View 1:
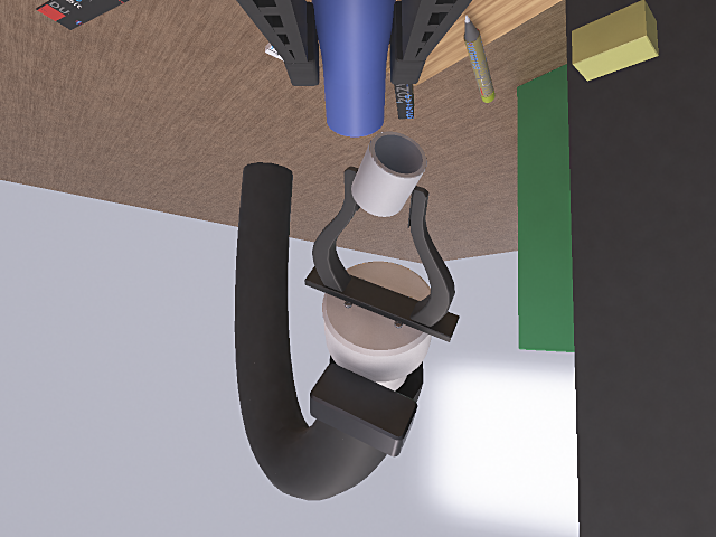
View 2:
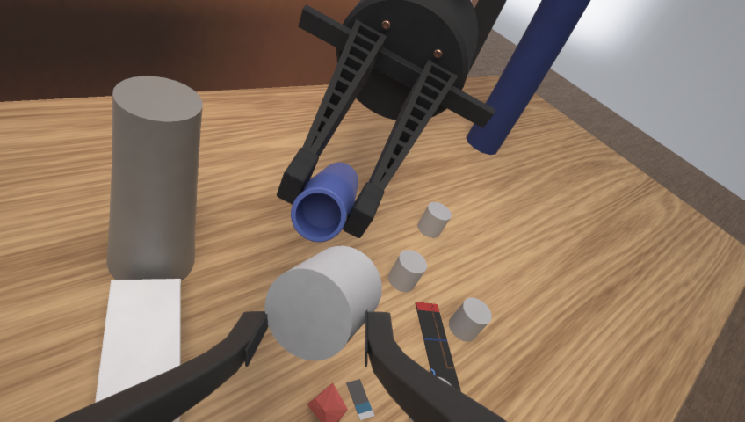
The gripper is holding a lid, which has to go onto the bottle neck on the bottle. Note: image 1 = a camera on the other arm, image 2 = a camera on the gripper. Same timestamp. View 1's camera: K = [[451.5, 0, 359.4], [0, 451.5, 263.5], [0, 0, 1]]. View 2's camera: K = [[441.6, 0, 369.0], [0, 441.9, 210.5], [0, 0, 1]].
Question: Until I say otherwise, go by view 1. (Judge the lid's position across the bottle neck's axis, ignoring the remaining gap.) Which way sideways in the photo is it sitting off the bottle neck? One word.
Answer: right

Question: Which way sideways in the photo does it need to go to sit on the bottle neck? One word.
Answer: left

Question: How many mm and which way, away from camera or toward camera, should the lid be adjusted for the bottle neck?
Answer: 12.9 mm toward the camera.

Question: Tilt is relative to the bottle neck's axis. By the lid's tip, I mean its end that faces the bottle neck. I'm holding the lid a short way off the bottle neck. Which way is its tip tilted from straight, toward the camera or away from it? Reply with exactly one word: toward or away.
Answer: toward

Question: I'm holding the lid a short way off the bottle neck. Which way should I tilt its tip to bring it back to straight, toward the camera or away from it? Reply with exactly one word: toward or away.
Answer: away

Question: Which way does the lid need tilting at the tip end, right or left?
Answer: Left

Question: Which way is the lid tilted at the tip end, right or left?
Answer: Right
